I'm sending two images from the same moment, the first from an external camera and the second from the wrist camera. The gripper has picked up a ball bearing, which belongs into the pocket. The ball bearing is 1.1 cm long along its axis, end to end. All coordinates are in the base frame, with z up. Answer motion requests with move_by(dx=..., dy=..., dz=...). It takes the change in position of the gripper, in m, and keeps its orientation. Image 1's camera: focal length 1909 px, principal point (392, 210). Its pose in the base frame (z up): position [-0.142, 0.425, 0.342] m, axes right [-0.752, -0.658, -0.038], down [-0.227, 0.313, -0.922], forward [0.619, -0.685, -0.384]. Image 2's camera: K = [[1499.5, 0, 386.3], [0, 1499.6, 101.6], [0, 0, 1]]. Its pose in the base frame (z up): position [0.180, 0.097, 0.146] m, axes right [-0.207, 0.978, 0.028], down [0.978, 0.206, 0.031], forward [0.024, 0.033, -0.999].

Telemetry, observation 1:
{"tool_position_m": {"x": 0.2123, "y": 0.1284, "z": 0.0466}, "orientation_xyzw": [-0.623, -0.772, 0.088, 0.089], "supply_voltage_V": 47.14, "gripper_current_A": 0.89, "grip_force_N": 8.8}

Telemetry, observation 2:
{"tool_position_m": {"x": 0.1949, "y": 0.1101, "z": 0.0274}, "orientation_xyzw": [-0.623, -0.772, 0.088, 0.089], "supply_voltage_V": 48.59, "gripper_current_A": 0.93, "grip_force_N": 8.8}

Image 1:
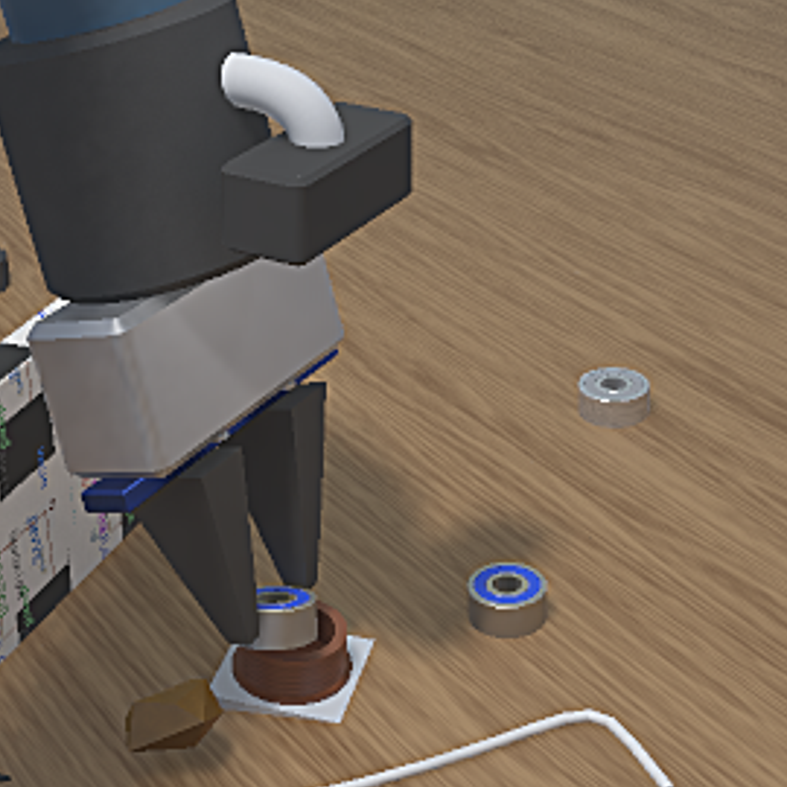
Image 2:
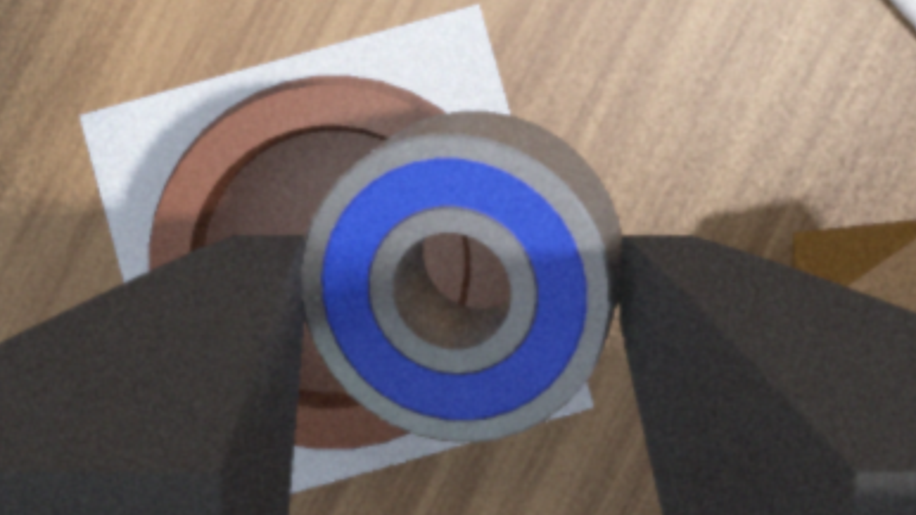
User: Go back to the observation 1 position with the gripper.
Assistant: move_by(dx=0.0174, dy=0.0183, dz=0.0192)
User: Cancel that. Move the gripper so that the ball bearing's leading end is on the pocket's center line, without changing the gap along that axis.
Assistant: move_by(dx=0.0038, dy=-0.0120, dz=-0.0002)
